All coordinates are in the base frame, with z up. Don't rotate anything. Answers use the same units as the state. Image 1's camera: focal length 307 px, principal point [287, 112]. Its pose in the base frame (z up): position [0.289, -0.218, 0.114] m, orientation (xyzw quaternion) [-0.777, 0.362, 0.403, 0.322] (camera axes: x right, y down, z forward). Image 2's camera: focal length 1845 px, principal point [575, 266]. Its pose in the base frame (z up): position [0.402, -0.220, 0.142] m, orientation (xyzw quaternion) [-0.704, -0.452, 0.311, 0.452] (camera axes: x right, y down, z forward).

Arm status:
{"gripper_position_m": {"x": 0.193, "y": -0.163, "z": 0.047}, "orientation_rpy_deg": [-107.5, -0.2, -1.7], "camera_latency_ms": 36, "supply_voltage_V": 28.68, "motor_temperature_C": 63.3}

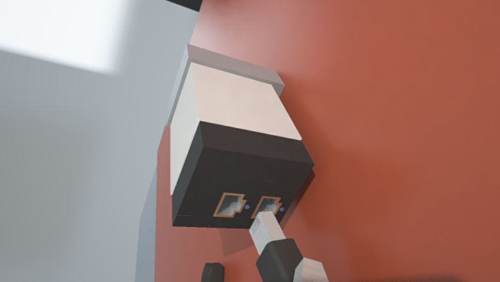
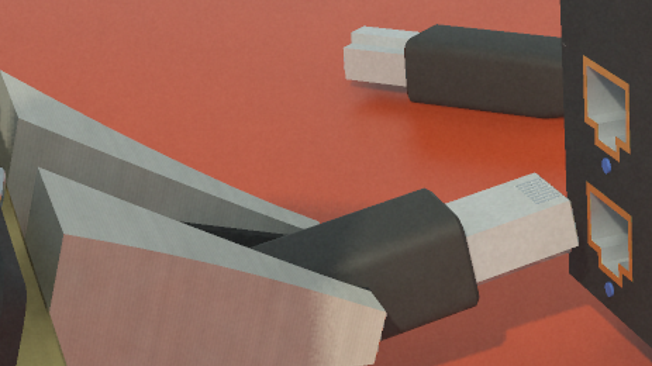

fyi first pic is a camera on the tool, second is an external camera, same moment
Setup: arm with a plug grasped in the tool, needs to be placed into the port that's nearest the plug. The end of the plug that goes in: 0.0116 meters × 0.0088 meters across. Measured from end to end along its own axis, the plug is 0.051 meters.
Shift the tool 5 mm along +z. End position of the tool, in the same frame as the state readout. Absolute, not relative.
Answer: {"x": 0.193, "y": -0.163, "z": 0.052}

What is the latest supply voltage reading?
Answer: 28.68 V

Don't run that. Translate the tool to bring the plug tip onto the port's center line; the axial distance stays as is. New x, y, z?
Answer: {"x": 0.193, "y": -0.163, "z": 0.042}
